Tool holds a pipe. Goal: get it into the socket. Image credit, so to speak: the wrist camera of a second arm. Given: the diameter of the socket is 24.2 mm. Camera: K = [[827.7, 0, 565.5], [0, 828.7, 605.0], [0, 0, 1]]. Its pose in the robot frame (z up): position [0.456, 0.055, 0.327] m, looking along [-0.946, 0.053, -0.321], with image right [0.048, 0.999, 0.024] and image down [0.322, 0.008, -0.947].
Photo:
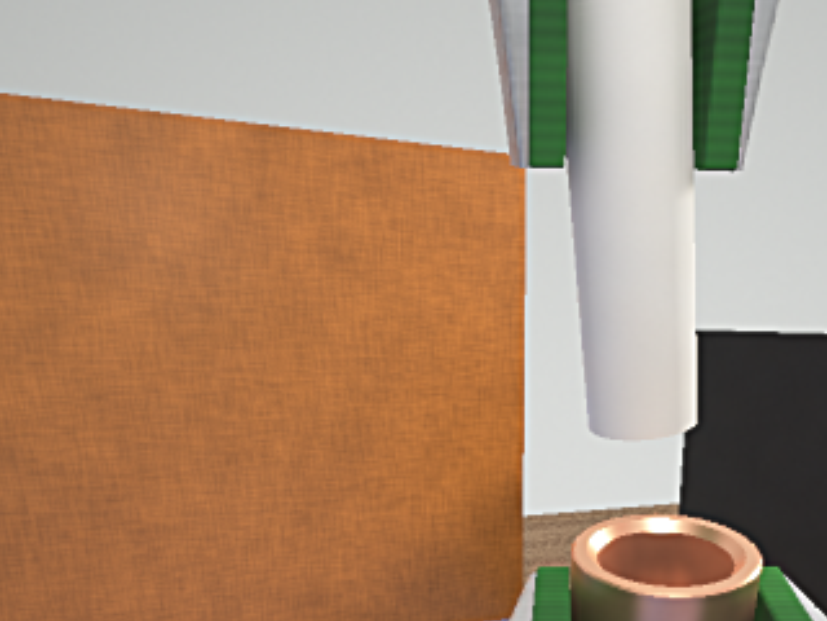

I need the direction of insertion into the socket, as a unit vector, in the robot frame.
[-0.18, 0.02, -0.98]
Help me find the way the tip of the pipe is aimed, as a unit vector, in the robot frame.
[-0.18, 0.12, -0.97]
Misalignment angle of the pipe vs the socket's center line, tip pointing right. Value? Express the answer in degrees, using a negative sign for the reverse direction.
6
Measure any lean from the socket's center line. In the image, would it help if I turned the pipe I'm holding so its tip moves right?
No
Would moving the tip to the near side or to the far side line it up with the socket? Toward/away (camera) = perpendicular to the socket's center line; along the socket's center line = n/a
Near side
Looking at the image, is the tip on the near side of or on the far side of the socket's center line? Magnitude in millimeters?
44.9 mm to the far side
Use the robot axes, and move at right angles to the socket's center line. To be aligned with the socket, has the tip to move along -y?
Yes
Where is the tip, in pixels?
(642, 422)
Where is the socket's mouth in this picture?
(666, 550)
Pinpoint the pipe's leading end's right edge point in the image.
(696, 419)
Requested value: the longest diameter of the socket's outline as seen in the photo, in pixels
138
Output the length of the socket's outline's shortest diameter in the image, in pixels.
58
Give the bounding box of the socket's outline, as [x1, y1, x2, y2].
[597, 522, 735, 582]
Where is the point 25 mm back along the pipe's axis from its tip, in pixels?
(636, 302)
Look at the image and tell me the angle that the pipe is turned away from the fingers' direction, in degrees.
6
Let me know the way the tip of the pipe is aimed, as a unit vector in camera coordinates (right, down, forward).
[0.09, 0.86, 0.49]
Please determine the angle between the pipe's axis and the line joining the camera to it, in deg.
72
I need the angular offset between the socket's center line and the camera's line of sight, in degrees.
65
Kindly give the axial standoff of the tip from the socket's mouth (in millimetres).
9.2
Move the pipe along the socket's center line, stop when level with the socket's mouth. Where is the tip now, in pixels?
(639, 463)
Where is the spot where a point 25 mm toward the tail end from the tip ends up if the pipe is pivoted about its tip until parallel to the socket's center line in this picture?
(649, 301)
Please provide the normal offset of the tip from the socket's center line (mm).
45.3
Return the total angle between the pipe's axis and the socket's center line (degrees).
6
